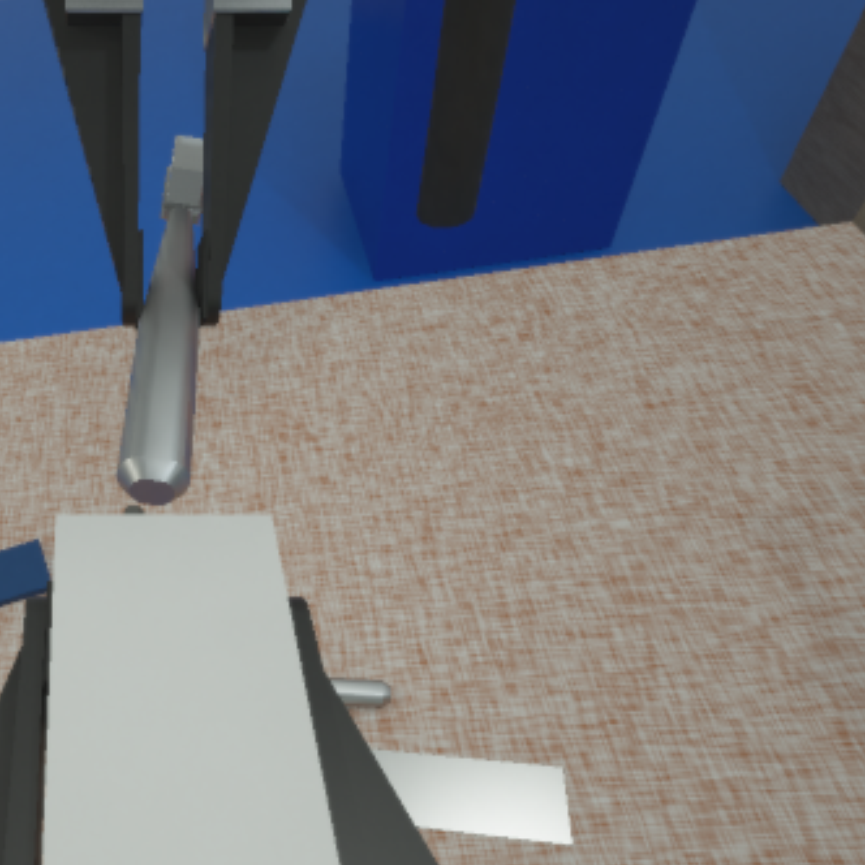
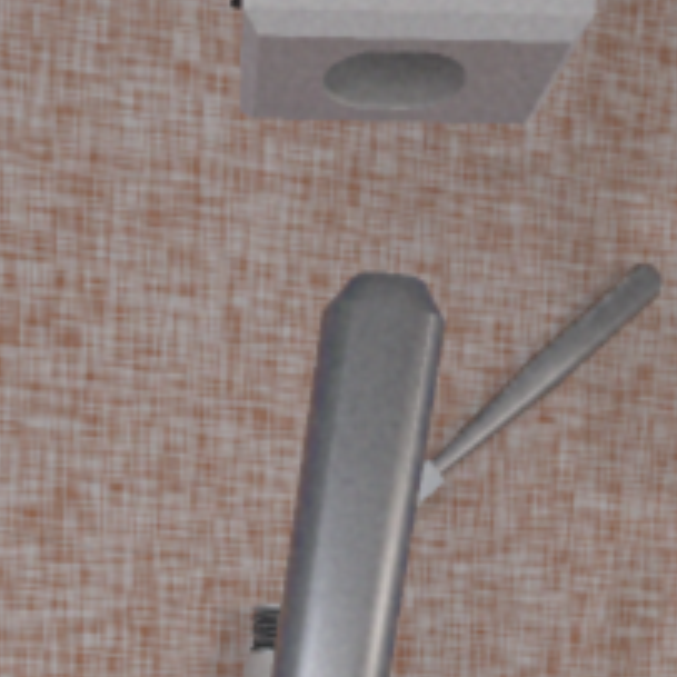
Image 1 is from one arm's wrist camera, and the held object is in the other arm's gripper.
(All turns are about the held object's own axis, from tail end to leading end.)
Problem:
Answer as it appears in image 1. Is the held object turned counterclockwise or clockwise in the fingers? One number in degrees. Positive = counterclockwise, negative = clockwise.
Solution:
-6
